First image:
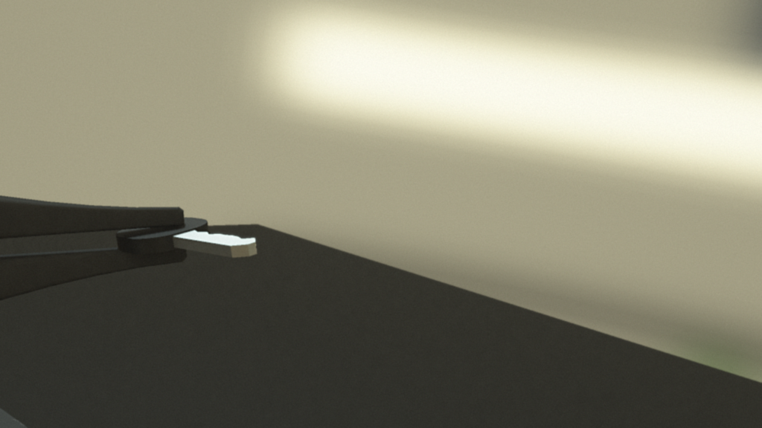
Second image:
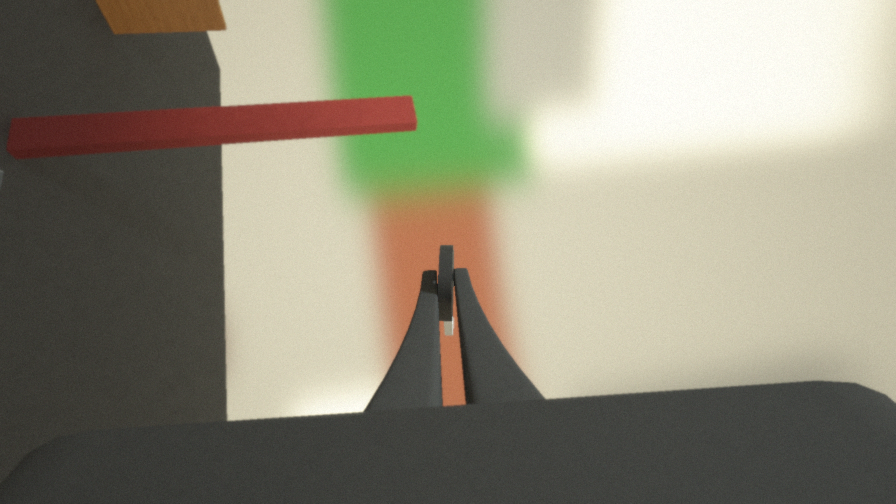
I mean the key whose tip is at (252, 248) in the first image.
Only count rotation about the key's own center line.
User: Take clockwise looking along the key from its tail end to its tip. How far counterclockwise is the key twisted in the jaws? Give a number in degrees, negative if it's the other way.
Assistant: -5.6
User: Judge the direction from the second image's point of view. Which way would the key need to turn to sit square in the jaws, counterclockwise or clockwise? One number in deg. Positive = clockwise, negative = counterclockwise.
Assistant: -5.6
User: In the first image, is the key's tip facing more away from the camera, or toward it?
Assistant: toward
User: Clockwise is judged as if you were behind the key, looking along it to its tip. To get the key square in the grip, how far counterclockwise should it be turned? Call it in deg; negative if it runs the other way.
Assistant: 5.6
